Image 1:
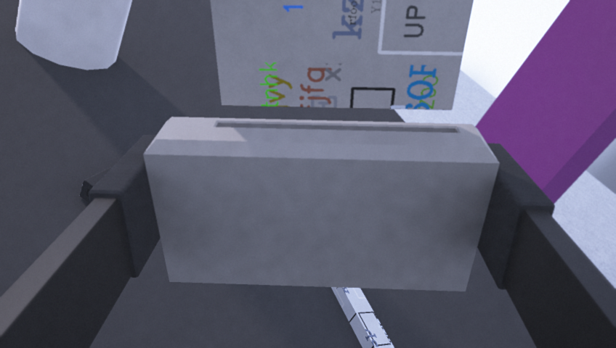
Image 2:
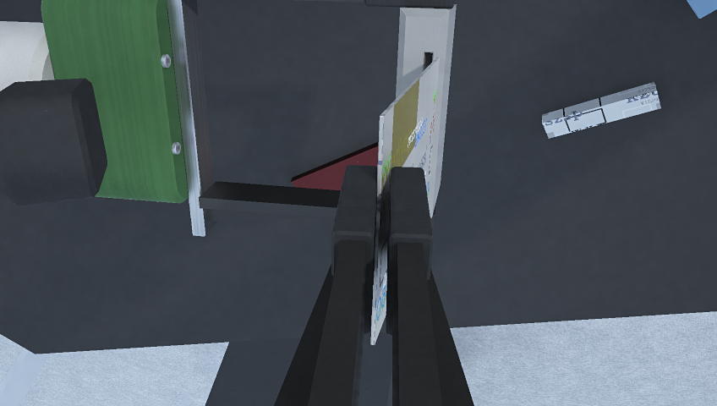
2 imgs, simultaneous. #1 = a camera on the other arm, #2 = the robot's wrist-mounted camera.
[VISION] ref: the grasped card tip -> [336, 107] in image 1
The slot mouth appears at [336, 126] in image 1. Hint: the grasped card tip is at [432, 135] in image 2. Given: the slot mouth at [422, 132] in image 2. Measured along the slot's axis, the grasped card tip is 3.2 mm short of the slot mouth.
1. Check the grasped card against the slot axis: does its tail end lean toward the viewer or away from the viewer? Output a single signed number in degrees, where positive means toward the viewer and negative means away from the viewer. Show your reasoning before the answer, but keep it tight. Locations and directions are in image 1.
If it were straight, the grasped card would be seen about 67° from end-on
It's seen about 65° from end-on
Its tail end leans 67 - 65 = 2° toward the viewer, so its tip points away from the viewer
Final answer: 2
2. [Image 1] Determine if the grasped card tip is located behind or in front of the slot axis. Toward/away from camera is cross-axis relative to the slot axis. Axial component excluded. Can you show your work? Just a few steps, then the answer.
Image 1: tip at [336, 107], slot at [336, 126]
Image 2: tip at [432, 135], slot at [422, 132]
Let g be the gap along the axis, d the offset away from image 1's camera, and s the offset to the right in image 1
s ≈ -0.2 mm
In image 1 it looks 4.5 mm out along the axis: 0.9 g + 0.43 d = 4.5
In image 2 it looks 3.5 mm across the axis (right is positive): 0.96 d + 0.3 s = 3.5
Solving: g = 3.2 mm, d = 3.7 mm
Final answer: behind
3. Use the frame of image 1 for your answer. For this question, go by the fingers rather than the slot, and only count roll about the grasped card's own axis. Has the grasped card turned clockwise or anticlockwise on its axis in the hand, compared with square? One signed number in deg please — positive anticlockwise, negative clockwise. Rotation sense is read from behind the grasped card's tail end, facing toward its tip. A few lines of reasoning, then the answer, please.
Across its tip, its midline runs from [227, 105] to [445, 109]
Square in the fingers, that would run from [227, 105] to [445, 109]
So it's rolled about 0°
Final answer: 0
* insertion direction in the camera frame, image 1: [-0.01, 0.85, 0.52]
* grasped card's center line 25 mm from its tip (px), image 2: [421, 156]
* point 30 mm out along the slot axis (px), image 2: [411, 157]
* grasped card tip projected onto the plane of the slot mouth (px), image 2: [433, 132]
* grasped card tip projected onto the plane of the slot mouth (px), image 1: [335, 119]
